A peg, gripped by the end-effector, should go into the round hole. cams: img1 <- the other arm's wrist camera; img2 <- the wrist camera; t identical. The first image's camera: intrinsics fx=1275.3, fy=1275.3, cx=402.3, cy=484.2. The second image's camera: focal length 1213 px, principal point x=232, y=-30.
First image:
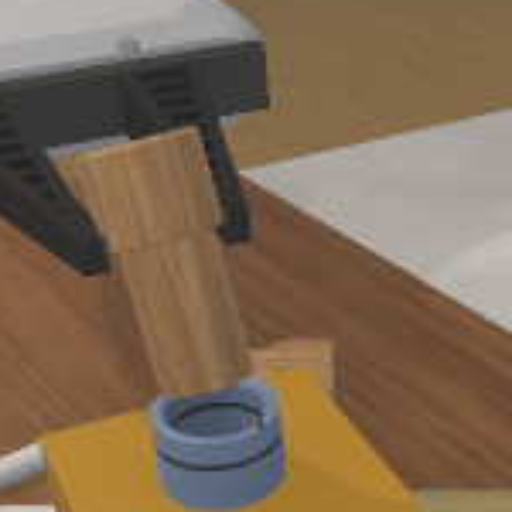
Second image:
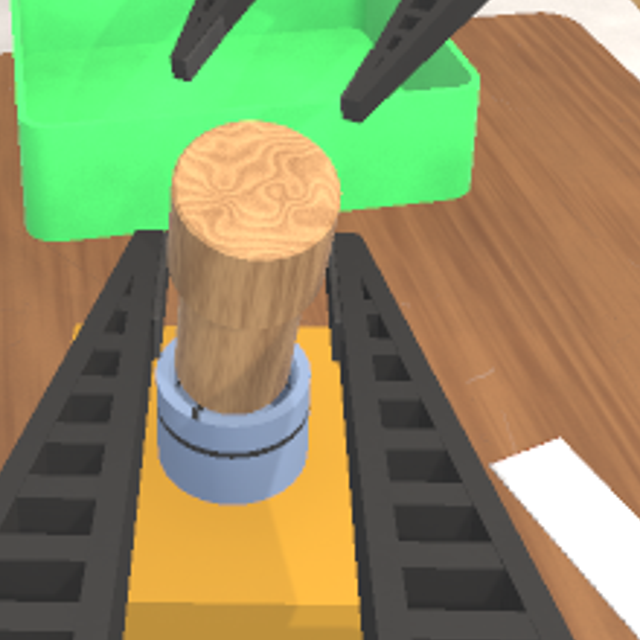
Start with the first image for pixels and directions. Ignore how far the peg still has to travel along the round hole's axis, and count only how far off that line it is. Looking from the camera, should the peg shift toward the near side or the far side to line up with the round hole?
Near side
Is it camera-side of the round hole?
No.
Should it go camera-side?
Yes.
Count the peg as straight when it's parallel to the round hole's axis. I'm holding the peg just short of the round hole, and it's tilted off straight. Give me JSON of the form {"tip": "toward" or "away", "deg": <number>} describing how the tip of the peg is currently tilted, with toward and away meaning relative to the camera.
{"tip": "toward", "deg": 19}
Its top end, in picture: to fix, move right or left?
right
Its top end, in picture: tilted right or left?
left
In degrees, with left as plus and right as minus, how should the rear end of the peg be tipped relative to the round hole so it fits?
-9°
